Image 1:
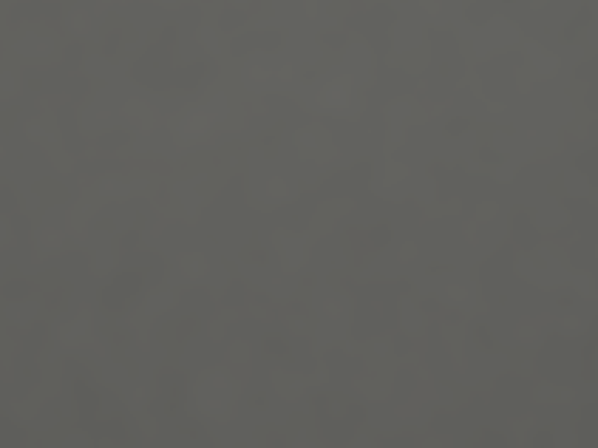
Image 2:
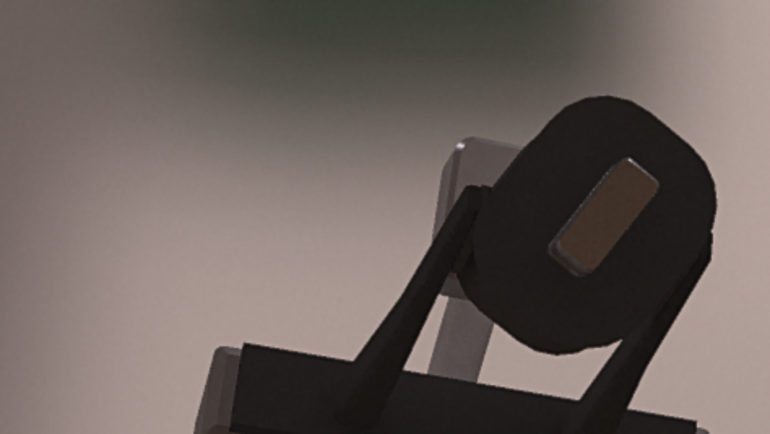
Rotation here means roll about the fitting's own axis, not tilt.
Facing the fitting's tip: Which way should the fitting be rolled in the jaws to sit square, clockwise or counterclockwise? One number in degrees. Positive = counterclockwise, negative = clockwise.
+29

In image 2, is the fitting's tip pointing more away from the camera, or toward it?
Toward

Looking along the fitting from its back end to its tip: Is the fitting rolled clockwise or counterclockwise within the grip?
Counterclockwise

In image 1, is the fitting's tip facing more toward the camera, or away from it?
Away

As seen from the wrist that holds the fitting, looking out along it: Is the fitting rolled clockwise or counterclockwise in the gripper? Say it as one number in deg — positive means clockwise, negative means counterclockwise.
-29
